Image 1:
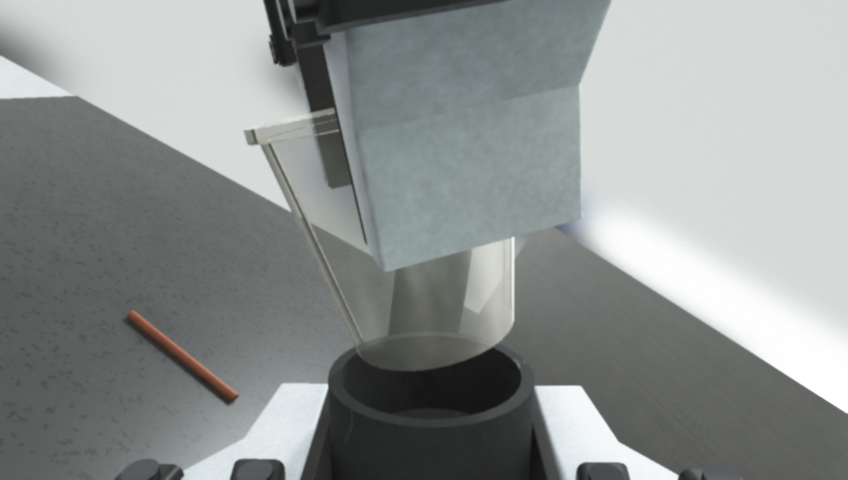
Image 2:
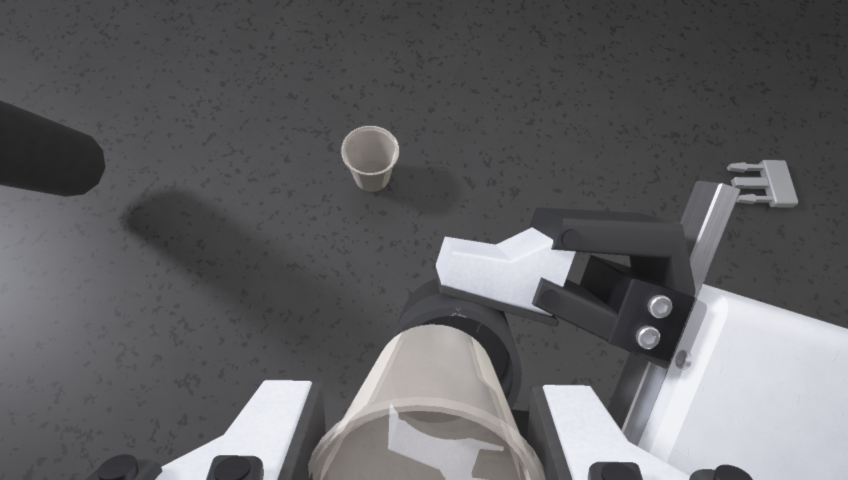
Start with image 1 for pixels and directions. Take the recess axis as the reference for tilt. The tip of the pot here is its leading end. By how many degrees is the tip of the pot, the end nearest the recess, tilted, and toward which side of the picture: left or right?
12° to the right
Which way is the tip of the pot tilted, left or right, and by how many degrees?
Right, 12 degrees
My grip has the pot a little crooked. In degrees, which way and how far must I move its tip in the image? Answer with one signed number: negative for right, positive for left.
12°
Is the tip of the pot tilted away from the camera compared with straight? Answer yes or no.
yes
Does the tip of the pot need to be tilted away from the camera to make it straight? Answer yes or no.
no
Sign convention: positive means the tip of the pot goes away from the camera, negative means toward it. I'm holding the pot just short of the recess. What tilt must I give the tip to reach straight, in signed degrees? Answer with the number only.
-4
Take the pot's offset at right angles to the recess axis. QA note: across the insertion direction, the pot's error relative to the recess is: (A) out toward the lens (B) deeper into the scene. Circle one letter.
B
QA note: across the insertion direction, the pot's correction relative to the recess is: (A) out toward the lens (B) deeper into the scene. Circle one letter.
A
